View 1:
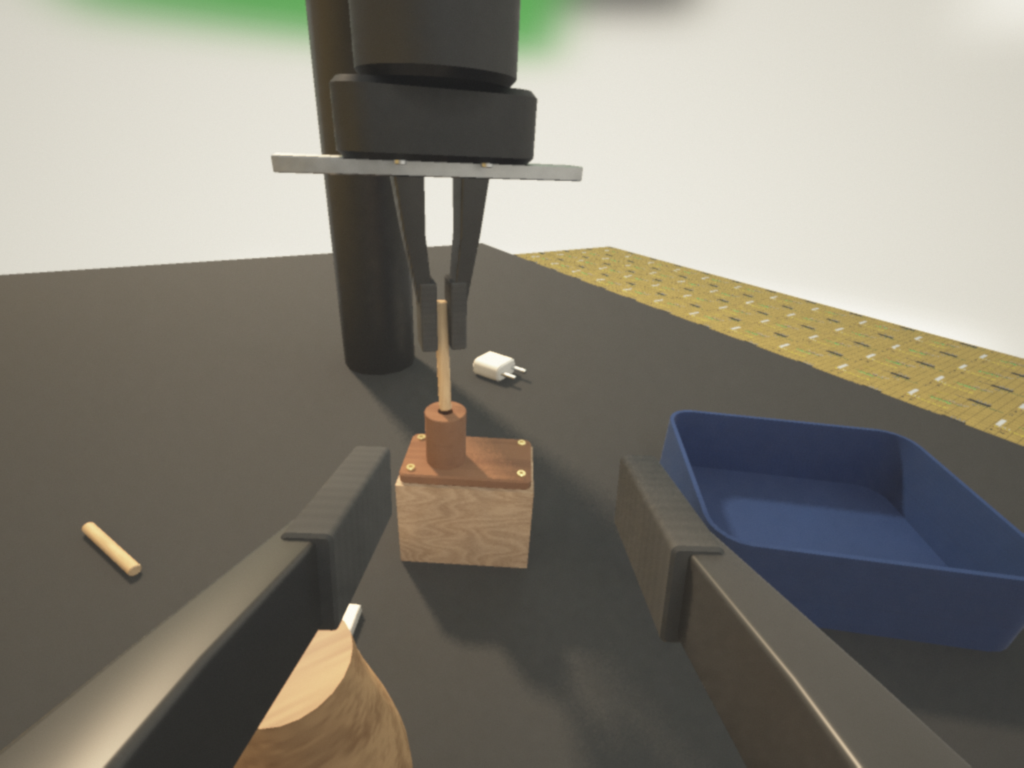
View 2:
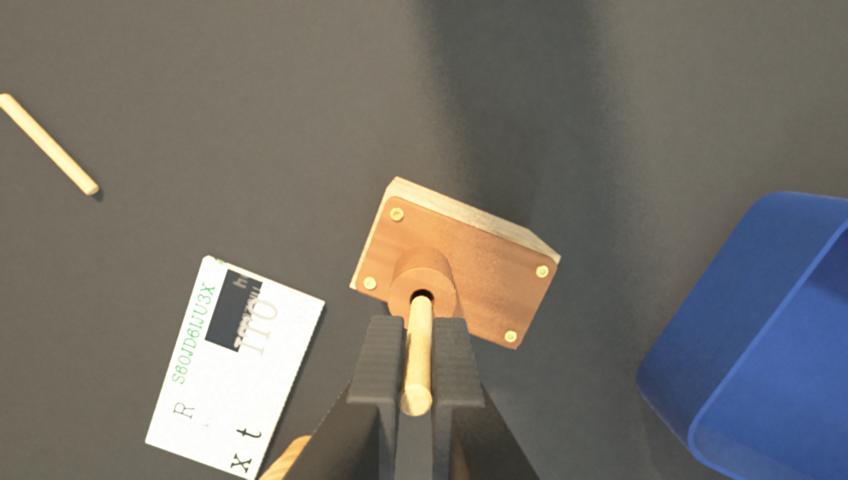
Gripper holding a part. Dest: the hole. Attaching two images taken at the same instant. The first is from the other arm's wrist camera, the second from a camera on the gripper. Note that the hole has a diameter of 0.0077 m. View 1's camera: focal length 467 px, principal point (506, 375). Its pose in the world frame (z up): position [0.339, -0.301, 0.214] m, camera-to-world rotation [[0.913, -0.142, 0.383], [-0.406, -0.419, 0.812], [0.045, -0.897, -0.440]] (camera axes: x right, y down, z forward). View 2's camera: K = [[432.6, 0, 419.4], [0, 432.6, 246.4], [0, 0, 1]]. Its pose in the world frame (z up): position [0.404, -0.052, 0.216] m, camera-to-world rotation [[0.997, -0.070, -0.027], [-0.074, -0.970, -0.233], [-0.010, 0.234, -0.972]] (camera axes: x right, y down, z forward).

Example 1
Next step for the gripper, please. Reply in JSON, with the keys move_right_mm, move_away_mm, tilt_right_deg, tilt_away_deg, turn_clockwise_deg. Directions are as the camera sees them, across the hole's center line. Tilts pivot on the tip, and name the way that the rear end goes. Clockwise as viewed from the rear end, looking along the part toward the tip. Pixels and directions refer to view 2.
{"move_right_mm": 0.2, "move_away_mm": -0.8, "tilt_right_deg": 1, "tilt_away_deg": 4, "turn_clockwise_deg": 0}

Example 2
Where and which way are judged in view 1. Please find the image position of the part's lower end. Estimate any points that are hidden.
(445, 408)

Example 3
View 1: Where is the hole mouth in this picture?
(445, 410)

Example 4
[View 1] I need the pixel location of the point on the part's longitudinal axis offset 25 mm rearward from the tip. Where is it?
(443, 363)

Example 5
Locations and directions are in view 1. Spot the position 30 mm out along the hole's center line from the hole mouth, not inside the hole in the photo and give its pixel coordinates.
(444, 357)

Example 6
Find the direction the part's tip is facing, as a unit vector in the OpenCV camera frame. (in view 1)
[-0.01, 0.92, 0.39]

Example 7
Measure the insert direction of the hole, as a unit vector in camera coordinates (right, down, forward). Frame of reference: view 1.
[-0.05, 0.90, 0.44]

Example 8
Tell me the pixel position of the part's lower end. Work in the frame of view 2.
(421, 305)

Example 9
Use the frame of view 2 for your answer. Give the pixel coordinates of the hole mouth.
(422, 301)

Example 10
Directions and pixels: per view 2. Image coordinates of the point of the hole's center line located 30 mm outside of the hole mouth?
(421, 345)

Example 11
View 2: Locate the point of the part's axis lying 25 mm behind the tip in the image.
(419, 336)

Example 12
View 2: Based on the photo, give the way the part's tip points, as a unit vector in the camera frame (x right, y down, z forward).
[0.03, -0.17, 0.99]

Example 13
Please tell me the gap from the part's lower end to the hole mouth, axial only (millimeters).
1.7 mm

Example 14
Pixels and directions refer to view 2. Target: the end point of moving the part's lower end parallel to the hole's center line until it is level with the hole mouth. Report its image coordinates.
(421, 303)

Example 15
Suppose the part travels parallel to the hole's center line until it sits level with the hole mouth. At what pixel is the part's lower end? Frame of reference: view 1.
(445, 411)
